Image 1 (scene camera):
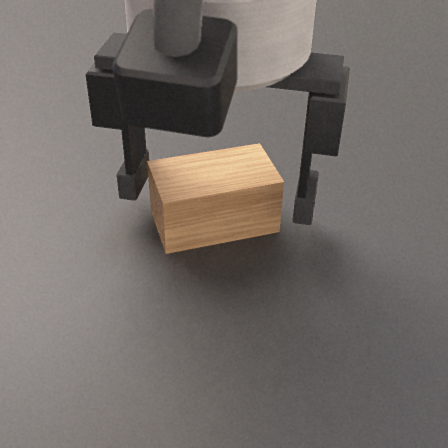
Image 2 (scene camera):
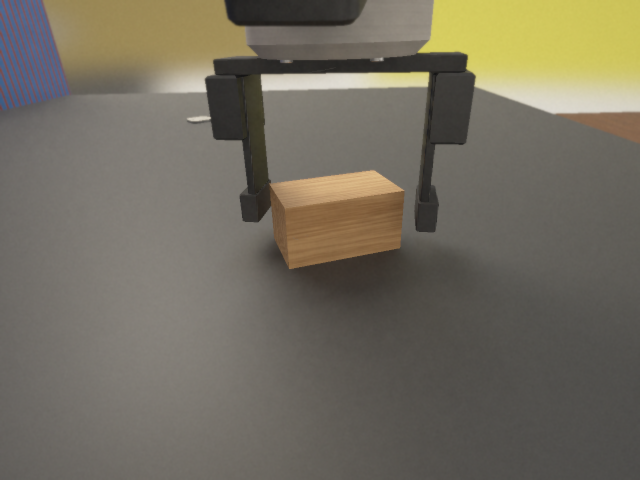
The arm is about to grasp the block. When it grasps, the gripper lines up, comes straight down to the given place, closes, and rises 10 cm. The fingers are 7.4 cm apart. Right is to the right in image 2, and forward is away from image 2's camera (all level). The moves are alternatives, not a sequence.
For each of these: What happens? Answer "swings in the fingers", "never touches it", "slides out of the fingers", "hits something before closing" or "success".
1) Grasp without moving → success
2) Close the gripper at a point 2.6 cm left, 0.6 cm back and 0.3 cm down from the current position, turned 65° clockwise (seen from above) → success
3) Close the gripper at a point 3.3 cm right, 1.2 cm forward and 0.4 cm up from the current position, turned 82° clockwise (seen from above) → slides out of the fingers
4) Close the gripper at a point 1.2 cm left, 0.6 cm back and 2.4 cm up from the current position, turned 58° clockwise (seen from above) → never touches it
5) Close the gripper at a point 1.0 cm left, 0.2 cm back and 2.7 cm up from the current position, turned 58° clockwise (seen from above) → never touches it
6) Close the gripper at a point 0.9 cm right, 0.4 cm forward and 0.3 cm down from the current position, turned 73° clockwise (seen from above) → success
